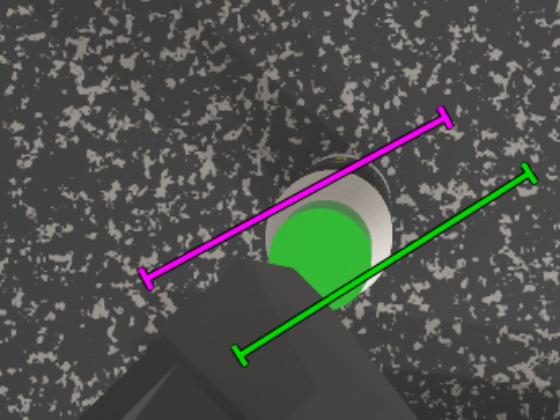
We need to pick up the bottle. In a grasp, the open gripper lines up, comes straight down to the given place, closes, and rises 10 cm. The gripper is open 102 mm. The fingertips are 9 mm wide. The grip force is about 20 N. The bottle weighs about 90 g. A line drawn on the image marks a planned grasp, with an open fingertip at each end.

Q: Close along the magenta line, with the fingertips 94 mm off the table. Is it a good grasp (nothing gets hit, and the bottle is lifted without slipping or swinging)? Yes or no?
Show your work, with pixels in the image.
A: Open fingertips: (146, 278) and (445, 117)
Way in: clear.
The fingers overlap it by 24 mm from their tips.
They only catch its edge, so the first finger pushes it aside.
Answer: No
